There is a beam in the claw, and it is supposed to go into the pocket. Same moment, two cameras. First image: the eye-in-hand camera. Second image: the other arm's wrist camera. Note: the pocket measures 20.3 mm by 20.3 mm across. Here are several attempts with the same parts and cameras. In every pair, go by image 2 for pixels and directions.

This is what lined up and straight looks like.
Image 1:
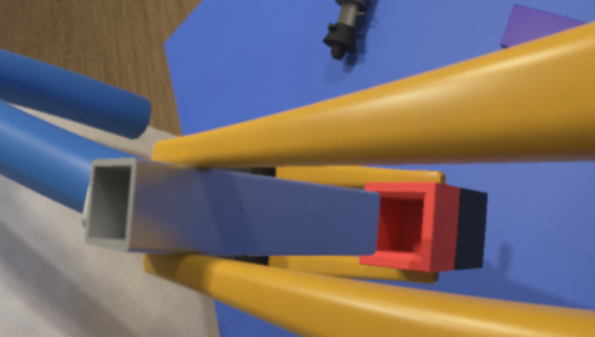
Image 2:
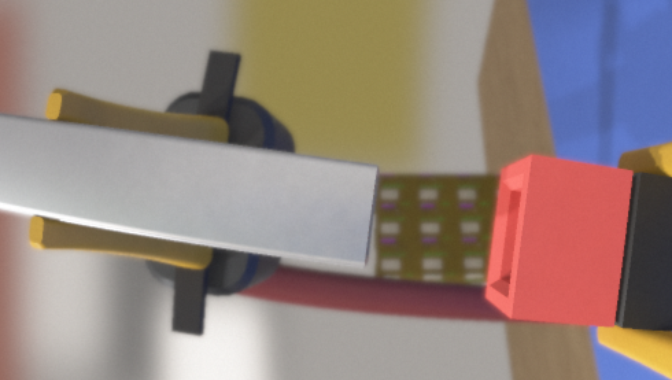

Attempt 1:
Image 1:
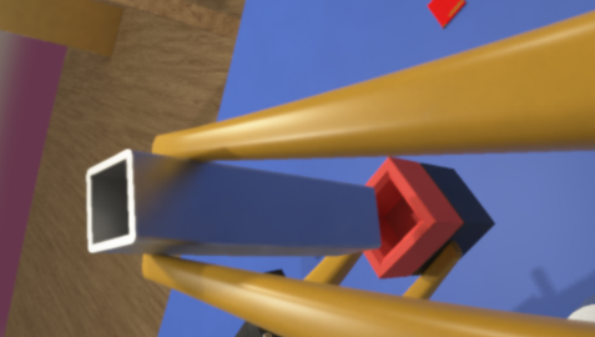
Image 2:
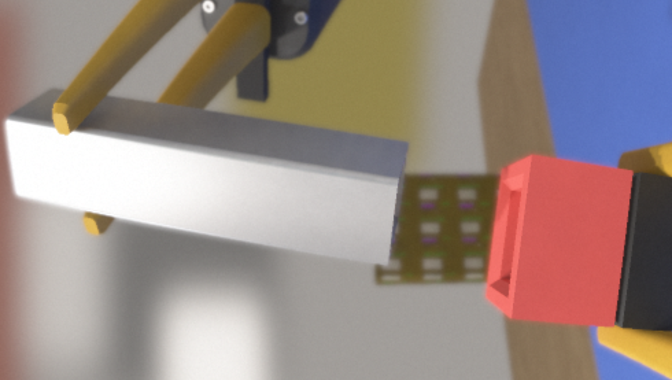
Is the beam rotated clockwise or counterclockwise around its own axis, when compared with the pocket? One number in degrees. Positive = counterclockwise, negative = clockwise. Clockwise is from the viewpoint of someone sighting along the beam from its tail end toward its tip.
-30
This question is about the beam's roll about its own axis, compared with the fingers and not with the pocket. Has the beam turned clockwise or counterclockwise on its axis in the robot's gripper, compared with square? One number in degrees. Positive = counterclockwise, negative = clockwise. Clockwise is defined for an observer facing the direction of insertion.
14
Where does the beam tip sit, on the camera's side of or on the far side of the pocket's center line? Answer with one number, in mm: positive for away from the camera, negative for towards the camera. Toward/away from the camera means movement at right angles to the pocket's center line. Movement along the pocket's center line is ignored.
1.2
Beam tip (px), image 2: (398, 202)
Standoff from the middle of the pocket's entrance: 23.0 mm

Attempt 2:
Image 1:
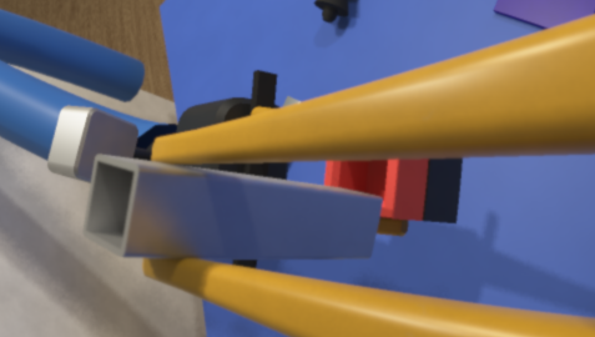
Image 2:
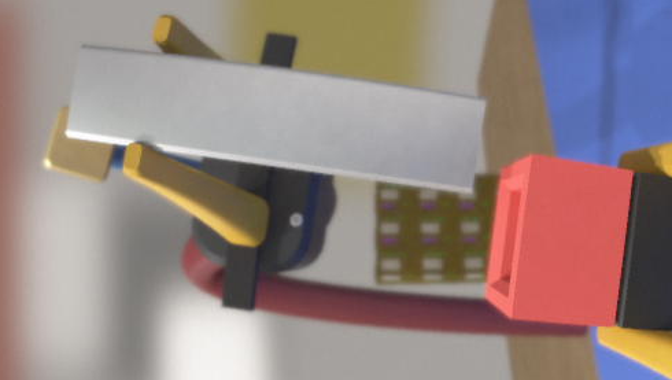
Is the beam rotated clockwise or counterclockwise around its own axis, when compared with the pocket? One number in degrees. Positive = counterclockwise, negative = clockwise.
-6
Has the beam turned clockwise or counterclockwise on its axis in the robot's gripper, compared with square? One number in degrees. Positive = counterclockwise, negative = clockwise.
-9
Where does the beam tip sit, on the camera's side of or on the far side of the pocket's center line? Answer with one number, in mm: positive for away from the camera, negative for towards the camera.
6.8
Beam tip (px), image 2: (473, 146)
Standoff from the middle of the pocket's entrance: 8.4 mm
